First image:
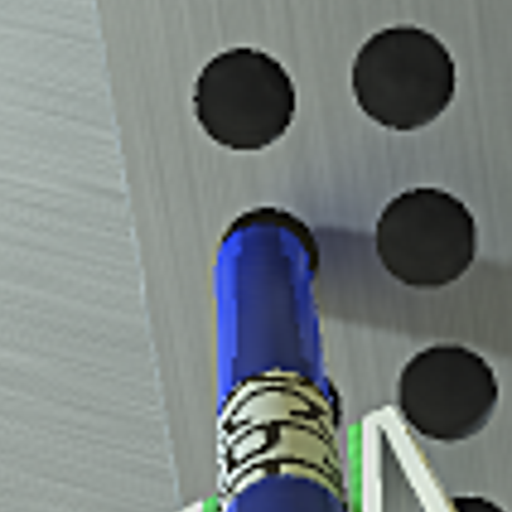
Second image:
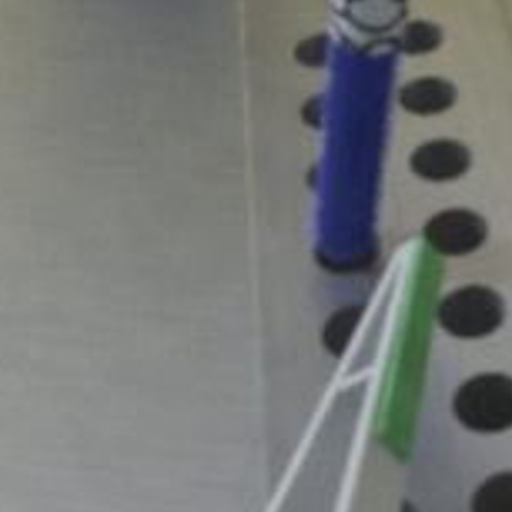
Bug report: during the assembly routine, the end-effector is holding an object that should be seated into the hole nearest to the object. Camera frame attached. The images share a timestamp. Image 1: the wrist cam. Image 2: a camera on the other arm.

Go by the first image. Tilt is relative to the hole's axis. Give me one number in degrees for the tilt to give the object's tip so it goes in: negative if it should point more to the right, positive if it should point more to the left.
-11°

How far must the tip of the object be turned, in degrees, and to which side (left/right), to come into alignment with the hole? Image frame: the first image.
11 degrees, right

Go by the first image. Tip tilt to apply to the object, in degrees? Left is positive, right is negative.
-11°

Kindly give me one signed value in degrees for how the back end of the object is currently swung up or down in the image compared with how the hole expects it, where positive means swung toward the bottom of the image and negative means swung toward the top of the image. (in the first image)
+6°

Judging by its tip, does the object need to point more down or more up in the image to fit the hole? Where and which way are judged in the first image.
down
